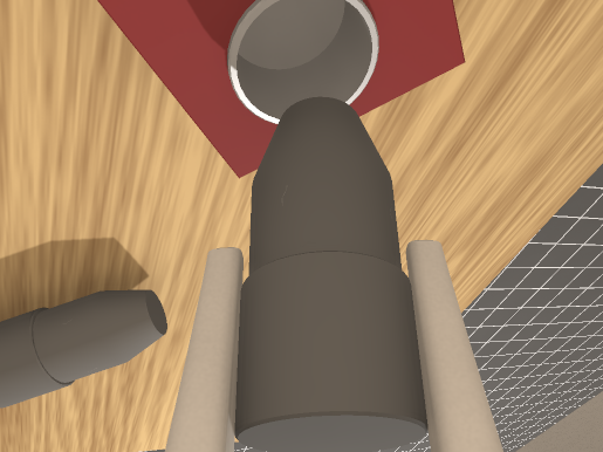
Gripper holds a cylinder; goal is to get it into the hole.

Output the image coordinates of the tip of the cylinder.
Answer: (319, 127)
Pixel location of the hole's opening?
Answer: (305, 62)
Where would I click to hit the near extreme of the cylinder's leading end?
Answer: (306, 98)
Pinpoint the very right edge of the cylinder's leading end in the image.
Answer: (359, 118)
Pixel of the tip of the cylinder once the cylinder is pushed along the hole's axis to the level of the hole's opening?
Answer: (311, 106)
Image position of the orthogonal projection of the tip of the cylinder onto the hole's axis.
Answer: (314, 84)
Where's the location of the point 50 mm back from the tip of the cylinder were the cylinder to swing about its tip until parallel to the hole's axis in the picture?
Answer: (389, 302)
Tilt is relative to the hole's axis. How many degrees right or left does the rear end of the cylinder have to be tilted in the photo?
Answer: 15° right.
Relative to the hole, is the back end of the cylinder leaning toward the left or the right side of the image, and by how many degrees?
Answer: Toward the left side, 15 degrees
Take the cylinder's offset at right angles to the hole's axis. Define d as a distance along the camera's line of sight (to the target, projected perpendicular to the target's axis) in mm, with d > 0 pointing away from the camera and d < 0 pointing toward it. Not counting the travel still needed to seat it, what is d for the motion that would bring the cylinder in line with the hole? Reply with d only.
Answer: -11.3
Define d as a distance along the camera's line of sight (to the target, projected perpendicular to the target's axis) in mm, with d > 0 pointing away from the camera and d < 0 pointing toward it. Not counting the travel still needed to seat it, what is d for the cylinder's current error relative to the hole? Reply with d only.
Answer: 11.3
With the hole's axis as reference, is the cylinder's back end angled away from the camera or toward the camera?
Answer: away
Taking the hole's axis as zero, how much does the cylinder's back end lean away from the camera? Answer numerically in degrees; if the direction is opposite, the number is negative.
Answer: 4
